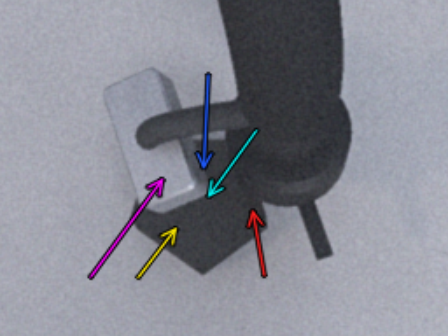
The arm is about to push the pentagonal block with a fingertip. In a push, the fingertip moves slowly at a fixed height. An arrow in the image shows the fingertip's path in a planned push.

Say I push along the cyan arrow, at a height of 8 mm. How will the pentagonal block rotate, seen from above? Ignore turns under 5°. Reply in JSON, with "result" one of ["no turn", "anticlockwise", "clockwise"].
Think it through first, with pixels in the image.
The push goes from (256, 130) to (209, 195).
In the image, it goes mostly down.
The center of mass is at (200, 202). Projected to the push's height, it's at (201, 206).
The push's line passes through the center of mass.
Pushing down, through the center of mass, slides it with almost no turn.
Answer: {"result": "no turn"}
